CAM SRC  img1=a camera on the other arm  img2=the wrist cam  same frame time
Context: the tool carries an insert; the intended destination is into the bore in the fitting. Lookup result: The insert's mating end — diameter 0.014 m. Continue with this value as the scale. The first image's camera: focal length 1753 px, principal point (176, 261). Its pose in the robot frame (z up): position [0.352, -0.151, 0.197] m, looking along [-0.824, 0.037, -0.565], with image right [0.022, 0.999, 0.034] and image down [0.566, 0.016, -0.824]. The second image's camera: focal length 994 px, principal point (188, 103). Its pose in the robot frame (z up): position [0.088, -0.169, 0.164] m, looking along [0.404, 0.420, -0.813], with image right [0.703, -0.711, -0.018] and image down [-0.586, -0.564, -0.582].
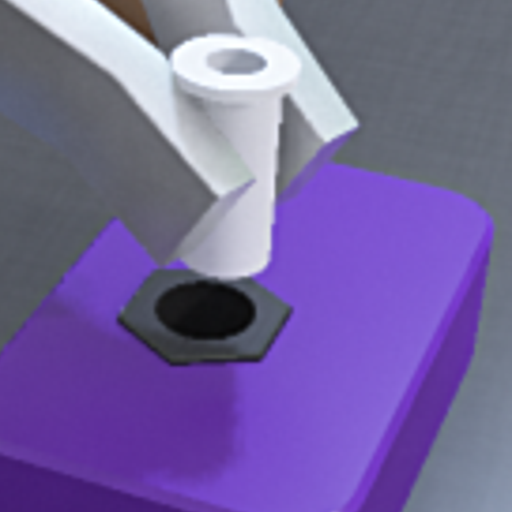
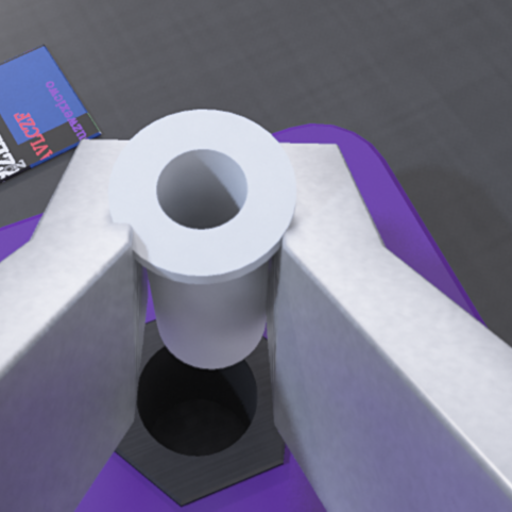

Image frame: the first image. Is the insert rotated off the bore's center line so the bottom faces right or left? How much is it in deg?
0°

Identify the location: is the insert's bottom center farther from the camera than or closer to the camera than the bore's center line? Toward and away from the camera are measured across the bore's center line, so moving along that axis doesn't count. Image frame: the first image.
Closer

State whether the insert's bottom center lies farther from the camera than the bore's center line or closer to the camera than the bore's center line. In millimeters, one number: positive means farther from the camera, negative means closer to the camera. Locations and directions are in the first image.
-4.9

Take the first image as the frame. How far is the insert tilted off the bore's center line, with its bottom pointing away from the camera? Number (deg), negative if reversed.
-2

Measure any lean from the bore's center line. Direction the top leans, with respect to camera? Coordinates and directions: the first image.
Away from the camera.
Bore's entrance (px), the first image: (205, 310)
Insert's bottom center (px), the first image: (224, 254)
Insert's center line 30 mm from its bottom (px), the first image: (234, 81)
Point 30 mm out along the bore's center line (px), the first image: (214, 153)
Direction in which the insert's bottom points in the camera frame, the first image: [-0.03, 0.85, 0.53]
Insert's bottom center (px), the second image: (211, 315)
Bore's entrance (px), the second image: (196, 394)
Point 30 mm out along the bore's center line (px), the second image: (193, 302)
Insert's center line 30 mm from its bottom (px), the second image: (203, 203)
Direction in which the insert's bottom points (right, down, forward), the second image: [0.05, 0.56, 0.83]
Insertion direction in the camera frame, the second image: [0.02, 0.58, 0.81]
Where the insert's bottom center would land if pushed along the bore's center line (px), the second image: (211, 358)
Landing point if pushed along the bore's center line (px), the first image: (220, 328)

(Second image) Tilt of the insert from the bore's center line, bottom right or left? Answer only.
Right

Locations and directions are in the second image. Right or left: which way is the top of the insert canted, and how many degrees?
Left, 2 degrees

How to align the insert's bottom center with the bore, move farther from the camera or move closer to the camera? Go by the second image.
Closer

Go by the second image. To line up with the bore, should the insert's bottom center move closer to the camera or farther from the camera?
Closer
